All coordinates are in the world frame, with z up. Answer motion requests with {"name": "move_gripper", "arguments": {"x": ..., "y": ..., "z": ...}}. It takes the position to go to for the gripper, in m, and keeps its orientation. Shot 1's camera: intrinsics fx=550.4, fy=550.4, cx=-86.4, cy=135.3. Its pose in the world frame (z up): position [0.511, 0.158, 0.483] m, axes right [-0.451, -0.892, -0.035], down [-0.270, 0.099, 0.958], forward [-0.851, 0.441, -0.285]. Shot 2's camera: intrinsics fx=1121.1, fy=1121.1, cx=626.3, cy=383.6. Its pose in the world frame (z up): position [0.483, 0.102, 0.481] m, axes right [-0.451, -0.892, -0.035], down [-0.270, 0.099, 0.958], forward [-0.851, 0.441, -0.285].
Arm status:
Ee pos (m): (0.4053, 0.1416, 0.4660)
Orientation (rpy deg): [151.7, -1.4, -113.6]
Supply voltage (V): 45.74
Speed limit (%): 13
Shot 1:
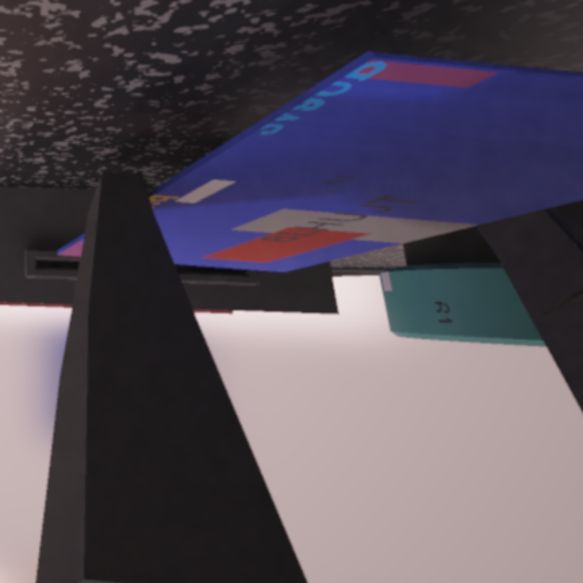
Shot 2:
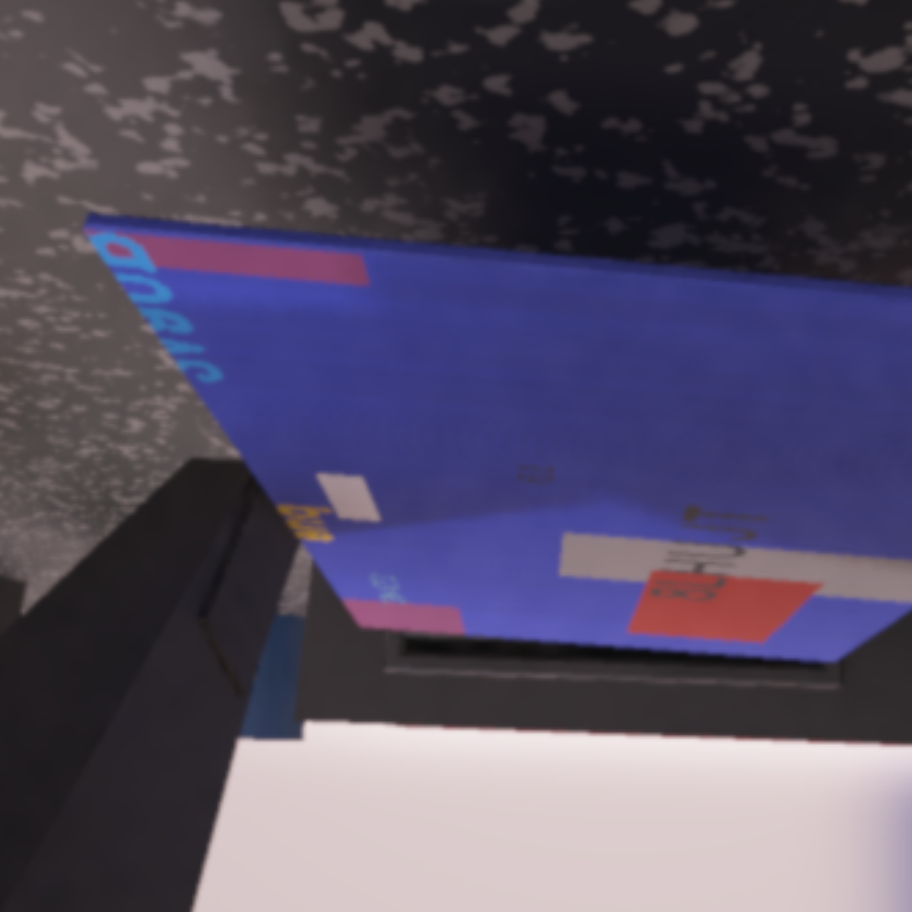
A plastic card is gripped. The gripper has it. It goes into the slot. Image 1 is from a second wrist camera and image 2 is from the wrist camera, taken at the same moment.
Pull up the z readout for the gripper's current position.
0.4660 m
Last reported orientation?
[151.7, -1.4, -113.6]
